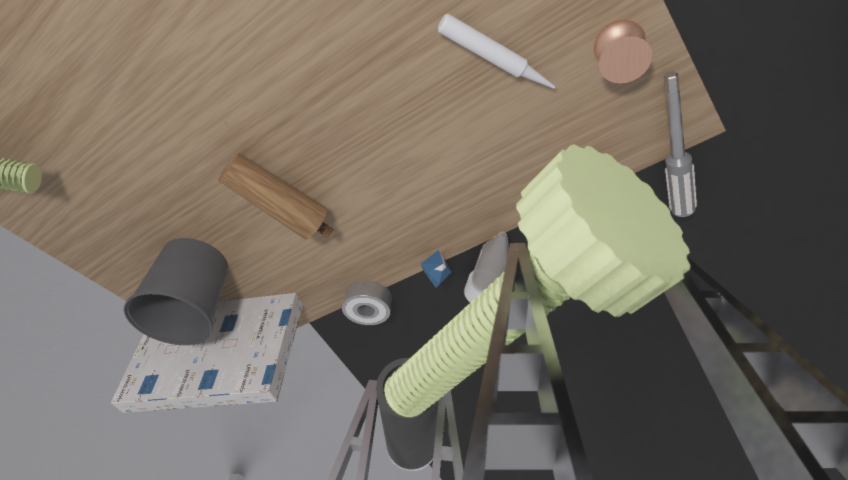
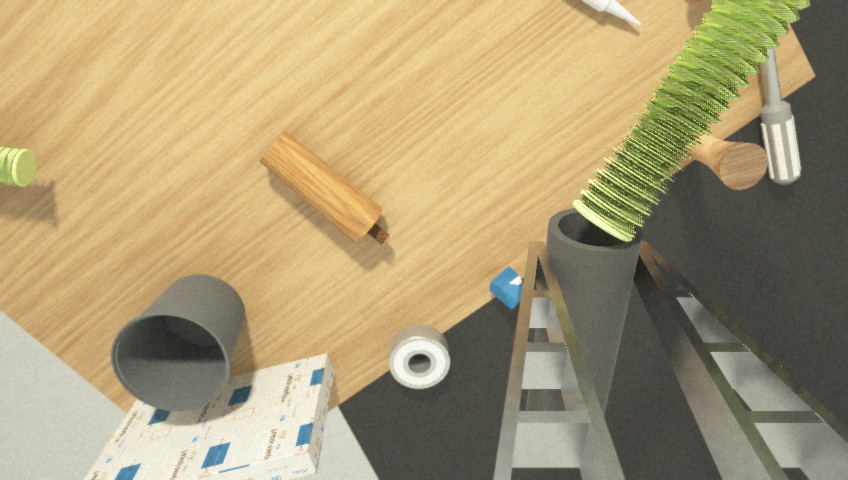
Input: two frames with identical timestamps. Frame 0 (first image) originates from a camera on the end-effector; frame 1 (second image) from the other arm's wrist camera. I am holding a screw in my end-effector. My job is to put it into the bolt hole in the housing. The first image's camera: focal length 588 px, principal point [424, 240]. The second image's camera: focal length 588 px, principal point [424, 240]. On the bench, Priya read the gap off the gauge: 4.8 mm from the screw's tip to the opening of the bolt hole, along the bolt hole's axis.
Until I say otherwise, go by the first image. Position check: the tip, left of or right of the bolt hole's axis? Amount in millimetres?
1.7 mm left

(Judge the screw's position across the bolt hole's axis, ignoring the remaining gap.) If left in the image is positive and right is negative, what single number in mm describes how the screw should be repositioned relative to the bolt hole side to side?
-1.7 mm

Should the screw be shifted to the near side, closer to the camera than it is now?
No

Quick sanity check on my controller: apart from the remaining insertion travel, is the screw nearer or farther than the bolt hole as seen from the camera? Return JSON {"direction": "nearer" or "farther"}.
{"direction": "nearer"}

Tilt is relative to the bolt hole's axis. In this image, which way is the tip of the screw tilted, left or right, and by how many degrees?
Left, 31 degrees

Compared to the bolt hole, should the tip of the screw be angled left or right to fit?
Right.

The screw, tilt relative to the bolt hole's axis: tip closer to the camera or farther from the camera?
closer

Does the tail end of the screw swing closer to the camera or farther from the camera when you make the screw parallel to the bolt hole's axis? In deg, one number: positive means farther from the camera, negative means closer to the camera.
-3

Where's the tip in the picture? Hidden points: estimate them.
[404, 395]

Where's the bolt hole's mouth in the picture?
[407, 386]

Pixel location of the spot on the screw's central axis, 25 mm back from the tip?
[435, 368]

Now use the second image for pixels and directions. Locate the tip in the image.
[600, 222]

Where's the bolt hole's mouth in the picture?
[594, 228]

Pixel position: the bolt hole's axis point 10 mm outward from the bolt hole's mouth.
[599, 197]

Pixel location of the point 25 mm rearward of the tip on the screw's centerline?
[655, 147]

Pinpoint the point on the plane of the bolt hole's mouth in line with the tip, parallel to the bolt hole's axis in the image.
[597, 237]

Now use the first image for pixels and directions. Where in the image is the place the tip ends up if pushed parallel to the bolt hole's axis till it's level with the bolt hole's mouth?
[404, 399]
